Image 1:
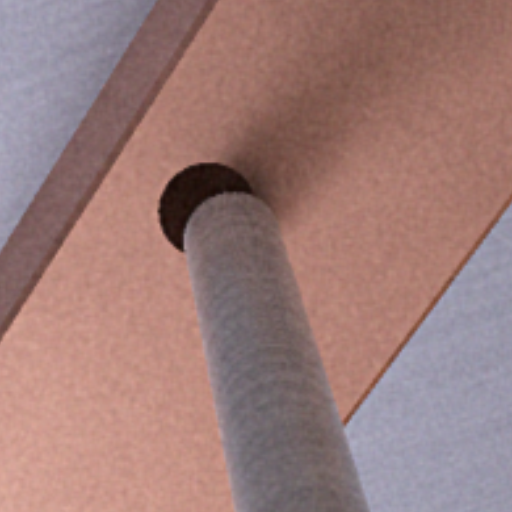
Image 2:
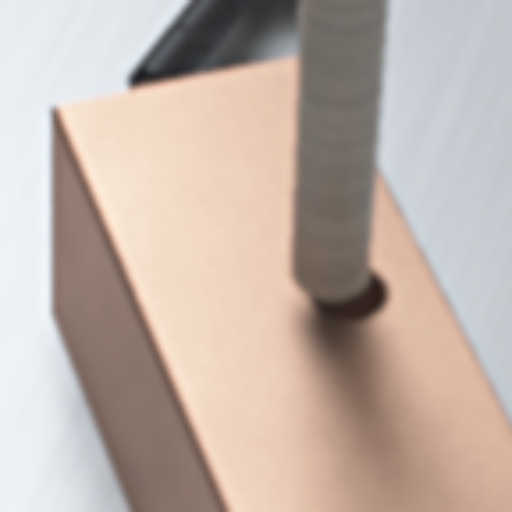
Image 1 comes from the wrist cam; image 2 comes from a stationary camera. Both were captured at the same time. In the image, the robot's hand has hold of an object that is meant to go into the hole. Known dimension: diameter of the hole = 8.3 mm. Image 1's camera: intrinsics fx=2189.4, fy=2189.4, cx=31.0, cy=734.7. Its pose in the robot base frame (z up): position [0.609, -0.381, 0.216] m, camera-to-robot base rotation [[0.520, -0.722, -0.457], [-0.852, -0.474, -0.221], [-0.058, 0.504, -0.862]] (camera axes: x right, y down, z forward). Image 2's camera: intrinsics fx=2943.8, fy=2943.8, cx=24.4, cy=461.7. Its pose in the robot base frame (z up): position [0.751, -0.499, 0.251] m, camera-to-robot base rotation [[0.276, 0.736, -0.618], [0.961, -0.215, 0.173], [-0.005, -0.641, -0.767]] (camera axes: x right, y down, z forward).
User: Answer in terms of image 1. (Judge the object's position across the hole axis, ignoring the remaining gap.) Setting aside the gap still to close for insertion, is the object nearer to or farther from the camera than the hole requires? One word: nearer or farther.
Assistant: farther
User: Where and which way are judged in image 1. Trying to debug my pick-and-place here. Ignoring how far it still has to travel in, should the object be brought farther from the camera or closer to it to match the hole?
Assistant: Closer
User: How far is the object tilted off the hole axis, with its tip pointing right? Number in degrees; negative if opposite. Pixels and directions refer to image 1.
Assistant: -3
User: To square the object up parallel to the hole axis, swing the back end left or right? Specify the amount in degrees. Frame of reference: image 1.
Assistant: 3° left
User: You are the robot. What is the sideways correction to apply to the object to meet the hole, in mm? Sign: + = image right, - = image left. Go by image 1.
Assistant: -1.9 mm
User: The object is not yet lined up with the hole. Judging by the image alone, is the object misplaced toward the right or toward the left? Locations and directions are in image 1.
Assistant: Toward the right
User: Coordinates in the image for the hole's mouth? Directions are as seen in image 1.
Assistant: x=207, y=211
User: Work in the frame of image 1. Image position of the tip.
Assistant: x=232, y=240
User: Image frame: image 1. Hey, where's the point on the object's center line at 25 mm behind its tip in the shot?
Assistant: x=259, y=346
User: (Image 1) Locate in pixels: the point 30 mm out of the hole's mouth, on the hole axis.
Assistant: x=212, y=335
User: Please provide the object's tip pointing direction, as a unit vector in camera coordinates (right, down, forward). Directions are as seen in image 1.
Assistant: [0.00, -0.51, 0.86]
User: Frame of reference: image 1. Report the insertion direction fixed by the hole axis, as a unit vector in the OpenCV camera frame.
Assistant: [0.06, -0.50, 0.86]
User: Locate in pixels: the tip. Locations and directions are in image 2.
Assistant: x=329, y=270
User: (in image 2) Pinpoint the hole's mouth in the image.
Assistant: x=349, y=291
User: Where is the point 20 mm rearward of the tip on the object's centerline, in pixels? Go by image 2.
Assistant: x=337, y=129
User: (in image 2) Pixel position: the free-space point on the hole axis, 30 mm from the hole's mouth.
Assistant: x=374, y=69
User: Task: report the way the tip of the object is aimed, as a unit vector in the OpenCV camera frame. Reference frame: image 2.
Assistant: [0.05, 0.61, 0.79]
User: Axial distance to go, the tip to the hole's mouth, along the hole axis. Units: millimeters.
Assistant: 3.9 mm
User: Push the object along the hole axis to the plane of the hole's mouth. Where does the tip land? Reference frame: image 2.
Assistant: x=326, y=296
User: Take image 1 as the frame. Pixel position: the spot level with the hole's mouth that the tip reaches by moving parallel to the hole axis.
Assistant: x=231, y=225
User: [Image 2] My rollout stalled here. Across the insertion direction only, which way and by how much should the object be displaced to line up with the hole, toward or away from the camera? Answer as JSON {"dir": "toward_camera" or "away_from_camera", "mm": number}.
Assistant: {"dir": "away_from_camera", "mm": 1.0}
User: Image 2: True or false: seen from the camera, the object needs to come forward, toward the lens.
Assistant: False
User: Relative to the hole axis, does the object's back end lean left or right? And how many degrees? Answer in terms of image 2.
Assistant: 2° left
